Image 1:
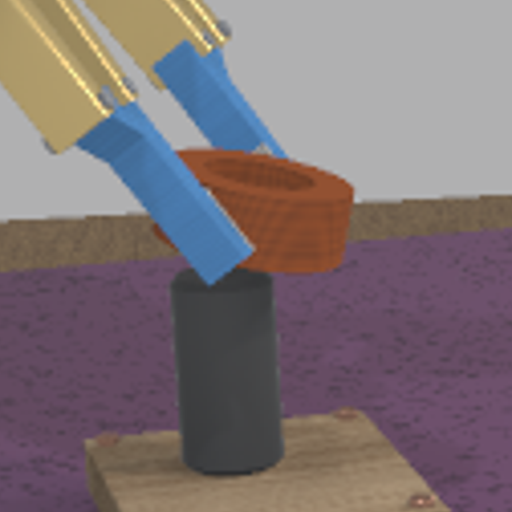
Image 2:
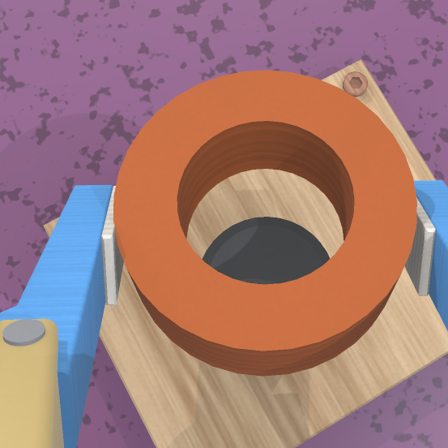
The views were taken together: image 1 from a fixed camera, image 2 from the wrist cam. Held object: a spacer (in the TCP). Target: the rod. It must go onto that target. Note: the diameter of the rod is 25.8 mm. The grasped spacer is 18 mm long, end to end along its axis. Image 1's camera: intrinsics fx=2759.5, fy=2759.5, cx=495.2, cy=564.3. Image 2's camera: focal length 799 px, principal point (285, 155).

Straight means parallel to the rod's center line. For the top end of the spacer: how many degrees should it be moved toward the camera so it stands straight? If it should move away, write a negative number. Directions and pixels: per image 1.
-2°
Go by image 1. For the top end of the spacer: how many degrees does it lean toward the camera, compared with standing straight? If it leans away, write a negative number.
+2°
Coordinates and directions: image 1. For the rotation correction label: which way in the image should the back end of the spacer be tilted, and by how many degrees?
Left, 12°
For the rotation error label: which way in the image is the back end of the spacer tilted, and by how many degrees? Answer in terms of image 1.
Right, 12°
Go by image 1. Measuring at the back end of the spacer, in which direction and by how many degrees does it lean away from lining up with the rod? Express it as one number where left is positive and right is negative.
-12°
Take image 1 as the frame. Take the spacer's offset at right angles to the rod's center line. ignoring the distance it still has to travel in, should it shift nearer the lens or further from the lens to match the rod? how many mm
further from the lens, 1.7 mm
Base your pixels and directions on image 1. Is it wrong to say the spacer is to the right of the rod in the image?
No
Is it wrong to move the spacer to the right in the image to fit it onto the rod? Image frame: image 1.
Yes
